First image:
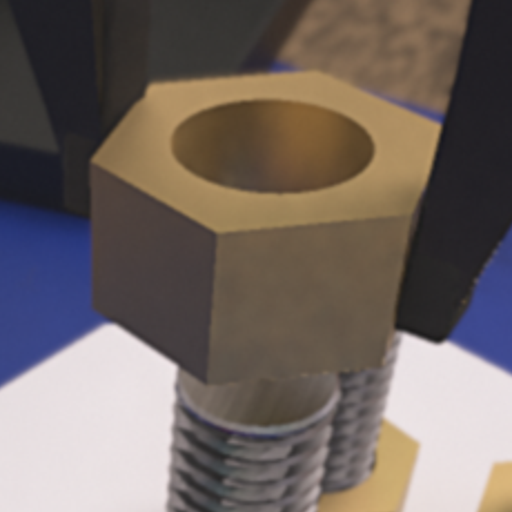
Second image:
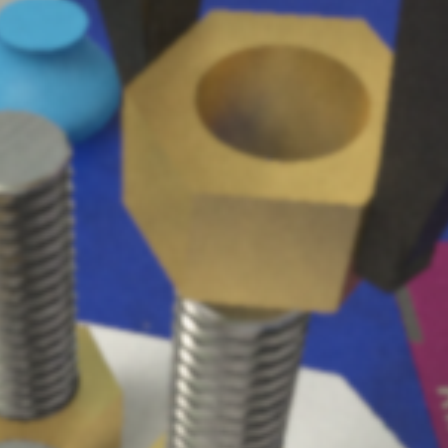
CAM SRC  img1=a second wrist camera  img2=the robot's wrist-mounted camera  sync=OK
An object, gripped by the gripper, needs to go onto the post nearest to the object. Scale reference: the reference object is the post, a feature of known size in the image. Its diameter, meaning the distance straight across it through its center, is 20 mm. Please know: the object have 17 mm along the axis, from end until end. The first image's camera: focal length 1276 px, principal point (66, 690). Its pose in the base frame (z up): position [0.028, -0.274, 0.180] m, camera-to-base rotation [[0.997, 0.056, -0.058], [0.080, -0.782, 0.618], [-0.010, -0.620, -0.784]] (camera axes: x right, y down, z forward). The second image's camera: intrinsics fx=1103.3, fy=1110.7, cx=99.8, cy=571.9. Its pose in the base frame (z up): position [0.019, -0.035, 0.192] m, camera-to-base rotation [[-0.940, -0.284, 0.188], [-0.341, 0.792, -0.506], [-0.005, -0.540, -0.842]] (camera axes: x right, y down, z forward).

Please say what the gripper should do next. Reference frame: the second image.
Tilt the object's top 3.2° farther from the camera, pivoting on its bottom. Shift the object 1.2 mm left and 0.7 mm farther from the camera. Then guide it straight on.
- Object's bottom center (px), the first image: (256, 295)
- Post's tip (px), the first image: (257, 376)
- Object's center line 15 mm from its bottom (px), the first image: (269, 163)
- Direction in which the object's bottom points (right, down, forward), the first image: [0.02, 0.66, 0.75]
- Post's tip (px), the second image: (247, 273)
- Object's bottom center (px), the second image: (264, 214)
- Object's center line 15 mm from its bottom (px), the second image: (280, 115)
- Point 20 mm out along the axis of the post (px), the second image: (264, 147)
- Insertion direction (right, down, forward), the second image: [0.01, 0.54, 0.84]
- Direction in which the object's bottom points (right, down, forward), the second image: [0.01, 0.49, 0.87]
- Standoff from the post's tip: 10.6 mm
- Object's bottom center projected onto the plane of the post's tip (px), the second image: (255, 278)
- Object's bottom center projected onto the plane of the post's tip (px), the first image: (246, 373)
